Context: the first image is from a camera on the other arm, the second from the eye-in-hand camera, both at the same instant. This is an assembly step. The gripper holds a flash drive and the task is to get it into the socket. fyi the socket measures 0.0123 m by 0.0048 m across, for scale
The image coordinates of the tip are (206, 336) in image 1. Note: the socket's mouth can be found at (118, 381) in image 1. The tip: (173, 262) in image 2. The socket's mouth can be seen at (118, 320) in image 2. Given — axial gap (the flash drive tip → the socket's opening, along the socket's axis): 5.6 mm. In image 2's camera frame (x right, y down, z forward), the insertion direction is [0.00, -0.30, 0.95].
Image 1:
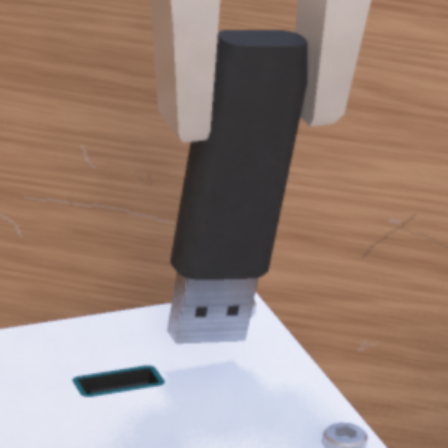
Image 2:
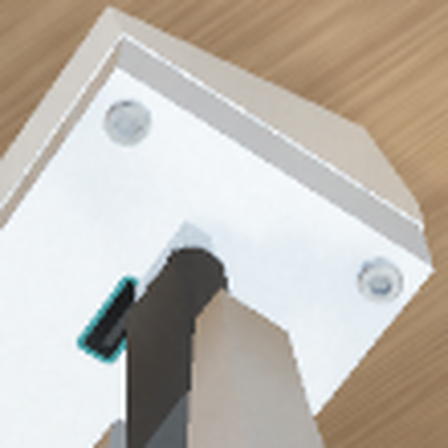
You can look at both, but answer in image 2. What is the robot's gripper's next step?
Tilt the flash drive's back end 2.9° left and 5.8° farther from the camera, pivoting on its tip. Shift the flash drive 7 mm left and 13 mm farther from the camera. Then guide it straight in.
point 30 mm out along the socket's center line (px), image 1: (125, 209)
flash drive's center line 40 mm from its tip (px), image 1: (251, 96)
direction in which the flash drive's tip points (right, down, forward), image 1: [-0.08, 0.83, 0.55]
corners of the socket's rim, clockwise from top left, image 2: (128, 280), (156, 297), (109, 360), (81, 343)
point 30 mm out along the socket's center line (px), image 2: (102, 444)
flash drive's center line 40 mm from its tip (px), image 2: (184, 402)
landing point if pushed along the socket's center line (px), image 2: (174, 243)
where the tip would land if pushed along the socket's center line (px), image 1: (203, 366)
